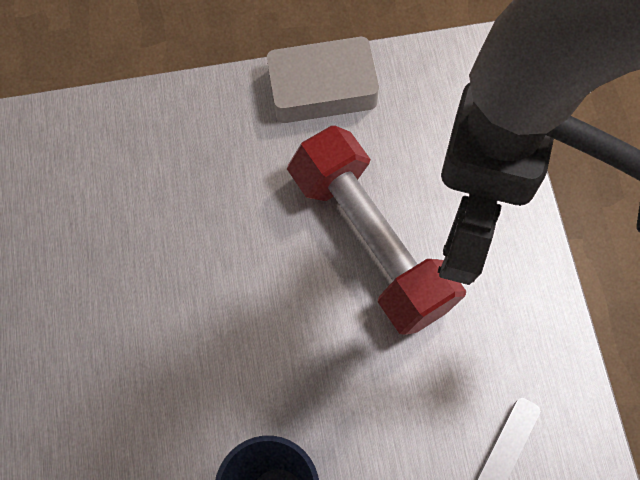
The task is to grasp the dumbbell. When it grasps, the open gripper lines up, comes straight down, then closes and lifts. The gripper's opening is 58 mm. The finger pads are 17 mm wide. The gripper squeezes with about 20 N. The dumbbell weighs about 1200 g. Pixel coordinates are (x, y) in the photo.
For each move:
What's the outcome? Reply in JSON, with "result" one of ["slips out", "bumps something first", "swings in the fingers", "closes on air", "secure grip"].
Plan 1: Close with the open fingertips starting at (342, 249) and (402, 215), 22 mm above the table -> {"result": "secure grip"}
